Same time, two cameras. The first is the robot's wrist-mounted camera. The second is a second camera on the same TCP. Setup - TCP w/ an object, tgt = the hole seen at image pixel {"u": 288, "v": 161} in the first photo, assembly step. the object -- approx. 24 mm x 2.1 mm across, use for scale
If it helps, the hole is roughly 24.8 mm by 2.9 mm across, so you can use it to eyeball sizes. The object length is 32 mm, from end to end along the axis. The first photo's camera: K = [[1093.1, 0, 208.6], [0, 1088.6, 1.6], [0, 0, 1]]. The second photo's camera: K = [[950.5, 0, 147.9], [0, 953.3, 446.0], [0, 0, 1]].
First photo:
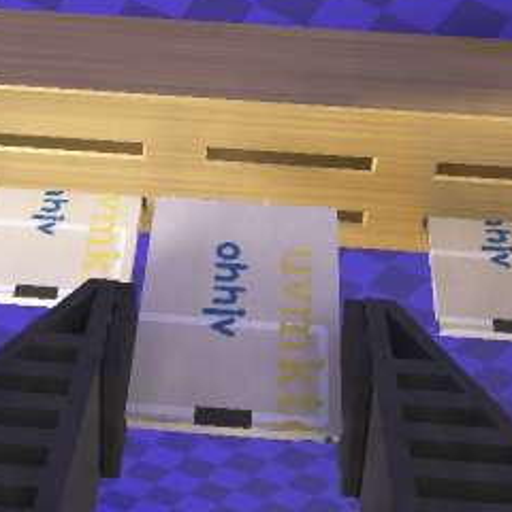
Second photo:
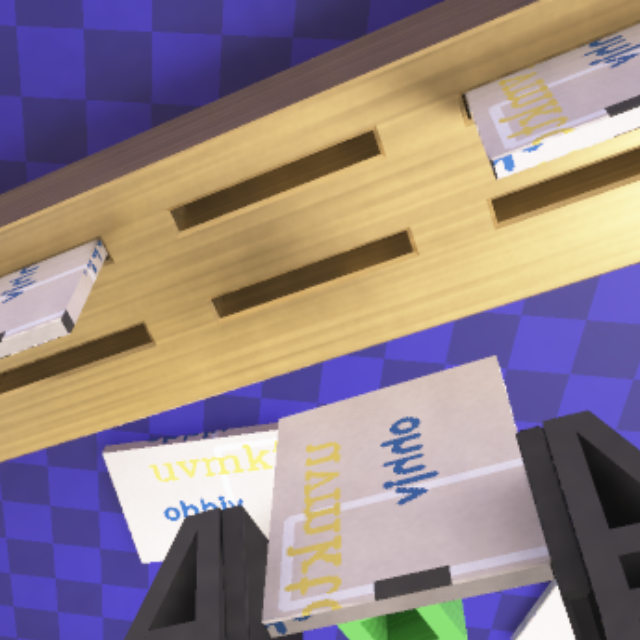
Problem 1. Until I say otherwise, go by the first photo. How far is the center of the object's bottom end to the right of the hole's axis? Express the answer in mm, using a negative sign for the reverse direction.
-6
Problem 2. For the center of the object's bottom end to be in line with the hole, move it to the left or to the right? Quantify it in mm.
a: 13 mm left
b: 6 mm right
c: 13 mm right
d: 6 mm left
b
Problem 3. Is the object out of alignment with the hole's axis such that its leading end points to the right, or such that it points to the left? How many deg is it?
0 degrees
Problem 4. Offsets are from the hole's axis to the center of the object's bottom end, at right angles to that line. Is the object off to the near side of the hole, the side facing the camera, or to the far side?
near
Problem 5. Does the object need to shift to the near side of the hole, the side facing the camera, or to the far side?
far
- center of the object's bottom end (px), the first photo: (246, 206)
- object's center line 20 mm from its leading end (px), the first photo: (238, 337)
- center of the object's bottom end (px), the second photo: (385, 395)
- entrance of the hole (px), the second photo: (308, 278)
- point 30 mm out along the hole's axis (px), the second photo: (302, 415)
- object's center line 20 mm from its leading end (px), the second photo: (395, 511)
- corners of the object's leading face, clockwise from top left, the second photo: (279, 418), (495, 354), (500, 370), (285, 432)
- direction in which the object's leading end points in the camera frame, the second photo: [0.16, -0.58, 0.80]
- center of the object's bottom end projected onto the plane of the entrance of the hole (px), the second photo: (379, 323)
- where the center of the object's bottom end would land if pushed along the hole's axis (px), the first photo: (251, 117)
